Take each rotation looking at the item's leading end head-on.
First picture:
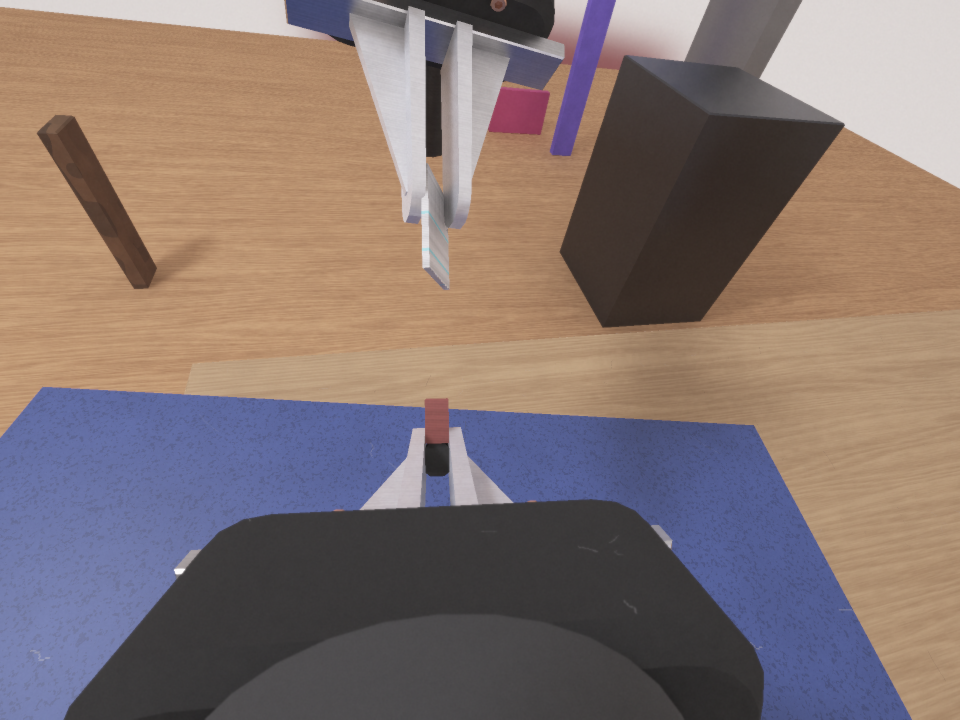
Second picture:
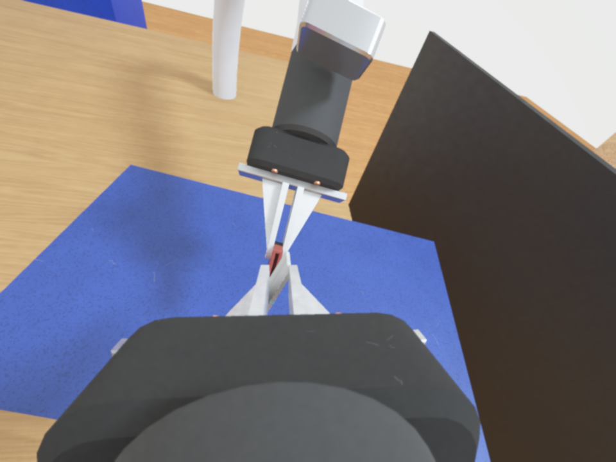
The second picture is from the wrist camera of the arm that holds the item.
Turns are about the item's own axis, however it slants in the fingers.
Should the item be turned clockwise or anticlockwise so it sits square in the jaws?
clockwise
